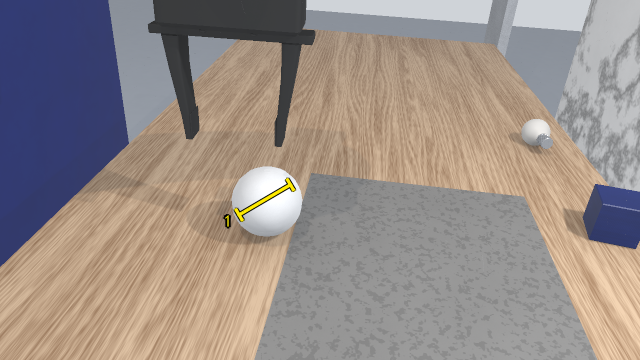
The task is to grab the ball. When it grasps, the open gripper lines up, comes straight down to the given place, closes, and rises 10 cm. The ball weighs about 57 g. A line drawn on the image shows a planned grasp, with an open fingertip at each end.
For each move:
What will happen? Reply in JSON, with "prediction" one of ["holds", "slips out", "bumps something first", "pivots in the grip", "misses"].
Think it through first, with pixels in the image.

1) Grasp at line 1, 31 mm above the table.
Open fingertips: (239, 214) and (290, 184)
Way in: clear.
The fingers overlap it by 26 mm from their tips.
Width at the pads: 56 mm
Once gripped, the pads press on it about 10° from head-on.
Weight: about 57 g
Center of mass: (267, 201), 1 mm horizontally from the middle of where it's gripped
The pads can hold that.
Answer: {"prediction": "holds"}
